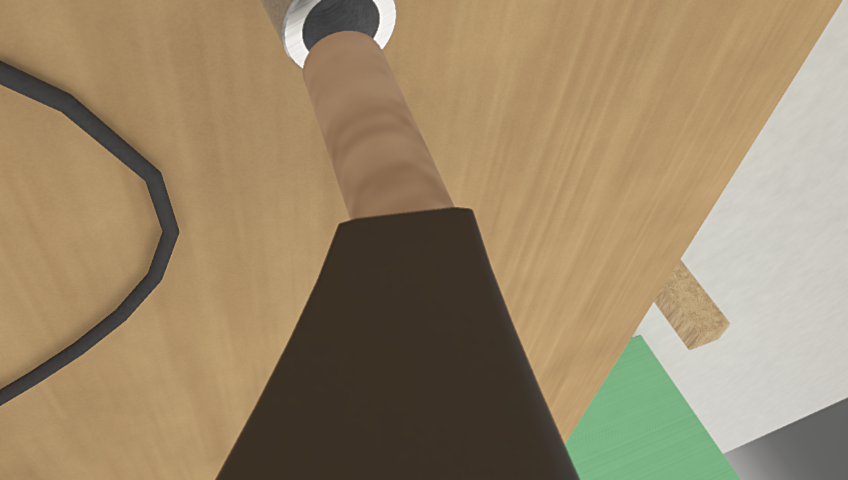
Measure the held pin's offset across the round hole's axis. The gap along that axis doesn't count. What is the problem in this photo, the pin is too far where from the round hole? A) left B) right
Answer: A

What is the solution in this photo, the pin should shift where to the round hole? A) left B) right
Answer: B

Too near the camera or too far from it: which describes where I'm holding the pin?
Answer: Too near the camera.

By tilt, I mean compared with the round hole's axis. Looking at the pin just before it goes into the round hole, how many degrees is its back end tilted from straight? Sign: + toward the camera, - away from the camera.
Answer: +6.5°

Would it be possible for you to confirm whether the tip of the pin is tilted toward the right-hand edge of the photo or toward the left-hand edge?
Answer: It is tilted toward the right-hand edge.

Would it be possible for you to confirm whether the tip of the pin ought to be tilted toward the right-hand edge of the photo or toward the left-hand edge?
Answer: It ought to be tilted toward the left-hand edge.

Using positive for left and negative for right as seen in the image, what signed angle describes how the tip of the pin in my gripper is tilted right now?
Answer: -4.7°
